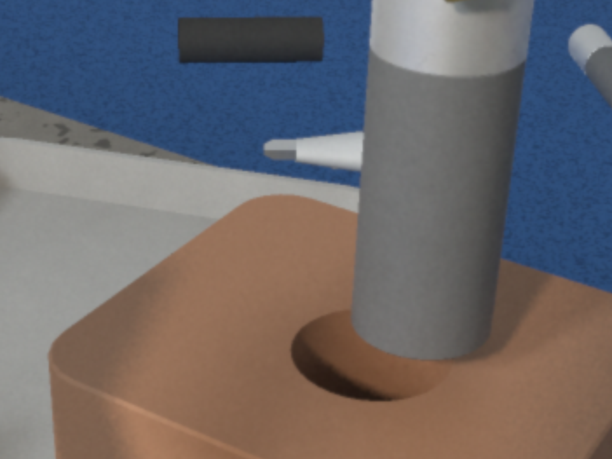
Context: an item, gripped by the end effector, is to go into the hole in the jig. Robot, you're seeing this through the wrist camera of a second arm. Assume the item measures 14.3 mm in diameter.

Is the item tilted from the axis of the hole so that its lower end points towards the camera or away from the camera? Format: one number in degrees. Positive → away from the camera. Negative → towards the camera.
-2

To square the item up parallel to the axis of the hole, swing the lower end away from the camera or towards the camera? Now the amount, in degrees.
away, 2 degrees

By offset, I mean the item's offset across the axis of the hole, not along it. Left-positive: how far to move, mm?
5 mm

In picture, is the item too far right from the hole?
Yes

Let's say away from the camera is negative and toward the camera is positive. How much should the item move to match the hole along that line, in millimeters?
-1 mm

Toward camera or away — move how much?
1 mm away from the camera.
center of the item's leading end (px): (420, 324)
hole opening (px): (371, 352)
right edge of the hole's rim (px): (453, 360)
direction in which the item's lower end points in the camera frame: [-0.03, 0.87, 0.50]
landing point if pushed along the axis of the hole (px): (416, 364)
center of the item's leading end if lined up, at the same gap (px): (374, 313)
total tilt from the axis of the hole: 2 degrees
